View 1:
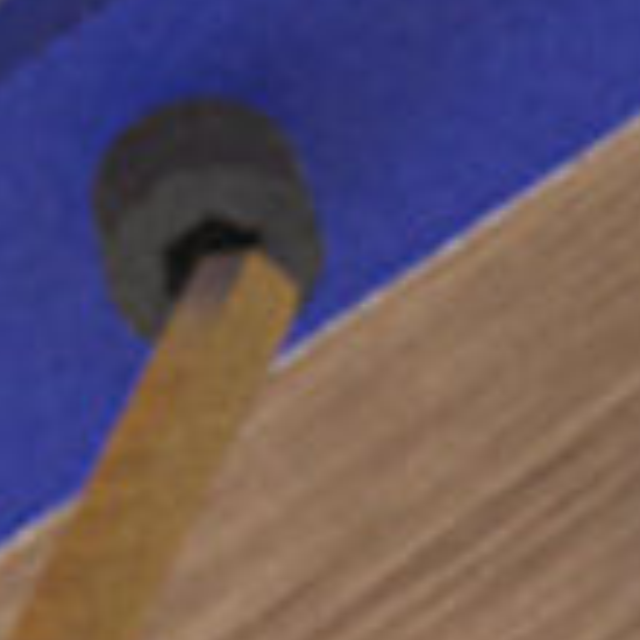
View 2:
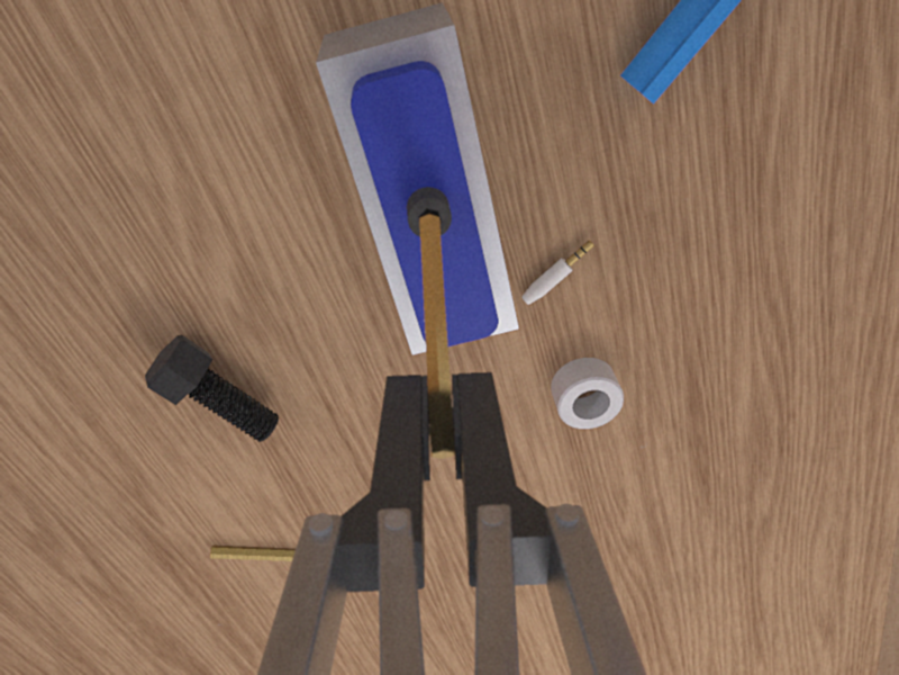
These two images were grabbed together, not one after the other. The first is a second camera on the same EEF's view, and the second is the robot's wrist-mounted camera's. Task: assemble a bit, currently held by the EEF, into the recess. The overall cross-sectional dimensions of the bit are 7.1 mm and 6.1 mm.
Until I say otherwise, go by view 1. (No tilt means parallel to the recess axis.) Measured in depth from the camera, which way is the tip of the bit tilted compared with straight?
Toward the camera
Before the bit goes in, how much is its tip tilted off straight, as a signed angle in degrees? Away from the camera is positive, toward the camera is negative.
-3.5°
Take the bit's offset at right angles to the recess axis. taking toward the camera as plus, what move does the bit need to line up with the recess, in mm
-1 mm
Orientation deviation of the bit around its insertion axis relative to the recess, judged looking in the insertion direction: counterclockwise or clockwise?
clockwise
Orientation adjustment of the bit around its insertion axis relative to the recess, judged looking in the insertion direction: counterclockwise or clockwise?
counterclockwise
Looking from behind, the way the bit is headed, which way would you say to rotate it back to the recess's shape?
Counterclockwise.
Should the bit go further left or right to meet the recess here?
left
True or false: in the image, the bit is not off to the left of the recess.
True
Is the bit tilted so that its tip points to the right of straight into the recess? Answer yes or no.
yes
